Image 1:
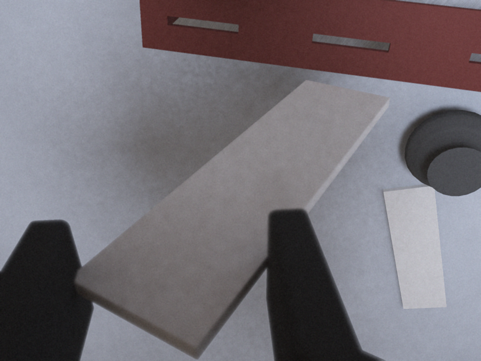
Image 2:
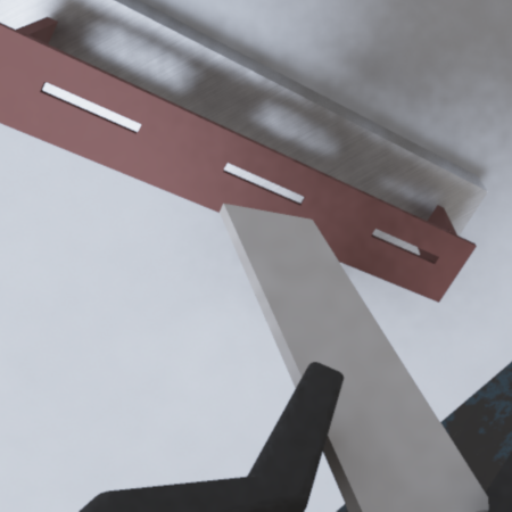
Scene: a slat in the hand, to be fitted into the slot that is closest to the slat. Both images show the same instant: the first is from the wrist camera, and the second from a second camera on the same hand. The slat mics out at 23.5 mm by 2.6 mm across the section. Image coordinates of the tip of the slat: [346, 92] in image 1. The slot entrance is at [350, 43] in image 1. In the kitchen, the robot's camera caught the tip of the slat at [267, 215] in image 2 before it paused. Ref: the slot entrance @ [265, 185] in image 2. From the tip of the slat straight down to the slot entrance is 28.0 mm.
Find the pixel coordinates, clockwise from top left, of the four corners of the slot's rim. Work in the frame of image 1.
[313, 33], [390, 43], [388, 52], [311, 43]

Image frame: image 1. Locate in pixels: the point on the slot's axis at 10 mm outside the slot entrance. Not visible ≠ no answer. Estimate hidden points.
[350, 54]

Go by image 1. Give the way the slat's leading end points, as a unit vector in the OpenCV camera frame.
[0.52, -0.50, 0.70]

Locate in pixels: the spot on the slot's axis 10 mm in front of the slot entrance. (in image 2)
[263, 199]

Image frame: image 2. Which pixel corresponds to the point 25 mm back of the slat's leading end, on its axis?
[300, 276]

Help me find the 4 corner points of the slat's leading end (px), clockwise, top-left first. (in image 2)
[223, 202], [312, 219], [307, 227], [219, 212]

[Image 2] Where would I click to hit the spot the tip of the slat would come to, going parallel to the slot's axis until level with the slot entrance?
[272, 173]

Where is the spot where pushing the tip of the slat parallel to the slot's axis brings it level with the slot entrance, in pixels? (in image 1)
[347, 56]

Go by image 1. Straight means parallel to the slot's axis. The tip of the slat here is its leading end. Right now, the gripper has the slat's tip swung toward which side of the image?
Right

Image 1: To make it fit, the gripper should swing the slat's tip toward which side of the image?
Left

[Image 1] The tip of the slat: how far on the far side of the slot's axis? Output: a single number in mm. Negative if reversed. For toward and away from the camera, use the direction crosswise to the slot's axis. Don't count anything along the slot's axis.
4.2

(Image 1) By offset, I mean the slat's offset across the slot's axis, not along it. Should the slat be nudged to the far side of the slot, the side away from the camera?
No

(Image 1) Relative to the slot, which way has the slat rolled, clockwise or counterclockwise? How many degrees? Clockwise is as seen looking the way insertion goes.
4° counterclockwise

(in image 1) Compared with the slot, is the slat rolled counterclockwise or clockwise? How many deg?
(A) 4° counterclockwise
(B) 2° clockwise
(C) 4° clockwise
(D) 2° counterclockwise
A
